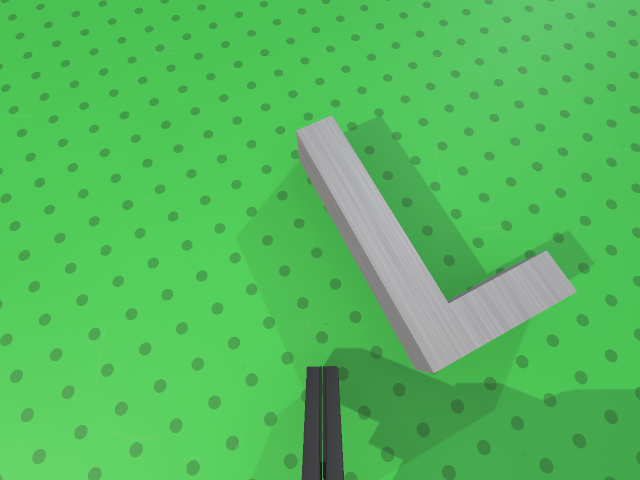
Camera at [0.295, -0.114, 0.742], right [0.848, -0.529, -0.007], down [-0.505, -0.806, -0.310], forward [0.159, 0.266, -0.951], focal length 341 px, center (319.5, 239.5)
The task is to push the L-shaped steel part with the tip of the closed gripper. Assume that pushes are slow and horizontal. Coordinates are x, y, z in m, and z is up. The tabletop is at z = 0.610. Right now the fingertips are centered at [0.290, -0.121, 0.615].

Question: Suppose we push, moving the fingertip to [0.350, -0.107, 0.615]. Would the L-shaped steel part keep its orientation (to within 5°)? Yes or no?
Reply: No
